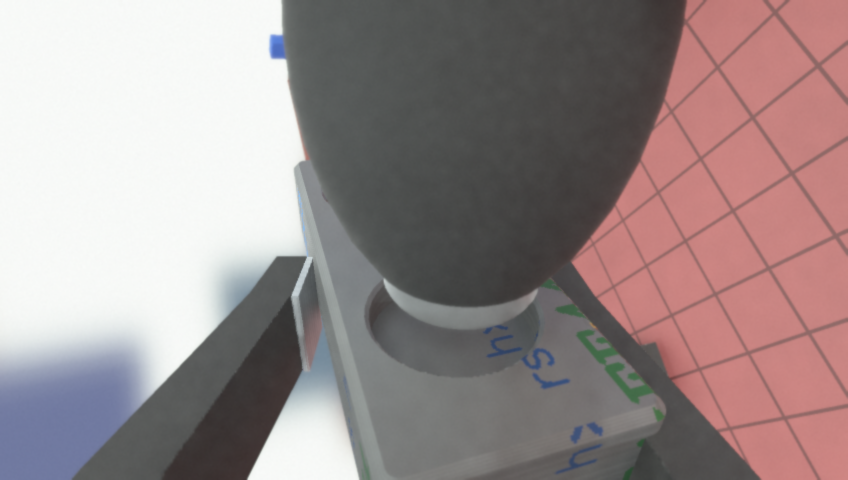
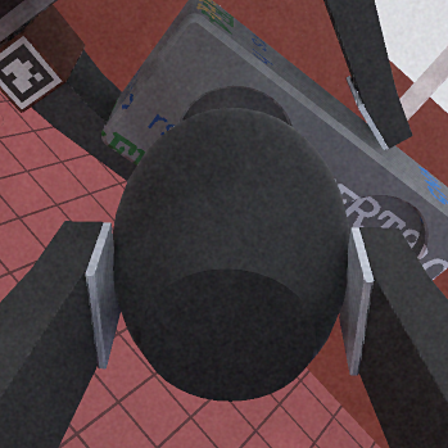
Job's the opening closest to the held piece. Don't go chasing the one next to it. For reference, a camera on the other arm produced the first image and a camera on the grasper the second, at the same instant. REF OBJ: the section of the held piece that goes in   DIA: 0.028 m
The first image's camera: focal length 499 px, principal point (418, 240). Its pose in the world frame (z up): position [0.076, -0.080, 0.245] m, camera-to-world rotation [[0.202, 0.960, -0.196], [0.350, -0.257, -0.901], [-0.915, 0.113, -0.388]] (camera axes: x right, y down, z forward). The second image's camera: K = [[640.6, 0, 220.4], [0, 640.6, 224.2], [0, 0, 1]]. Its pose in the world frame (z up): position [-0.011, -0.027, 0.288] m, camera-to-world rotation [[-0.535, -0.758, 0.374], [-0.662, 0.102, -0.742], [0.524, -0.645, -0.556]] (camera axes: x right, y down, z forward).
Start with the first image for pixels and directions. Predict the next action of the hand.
It's lined up and straight, so guide it straight in.
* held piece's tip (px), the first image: (460, 279)
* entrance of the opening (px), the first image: (453, 309)
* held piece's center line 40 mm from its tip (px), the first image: (473, 51)
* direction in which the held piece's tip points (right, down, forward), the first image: [0.00, 0.84, 0.54]
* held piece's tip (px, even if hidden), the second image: (233, 157)
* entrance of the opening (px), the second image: (234, 142)
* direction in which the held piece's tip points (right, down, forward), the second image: [0.03, -0.53, 0.85]
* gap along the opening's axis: 6 mm
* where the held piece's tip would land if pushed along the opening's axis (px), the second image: (234, 147)
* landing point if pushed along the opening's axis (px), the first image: (458, 305)
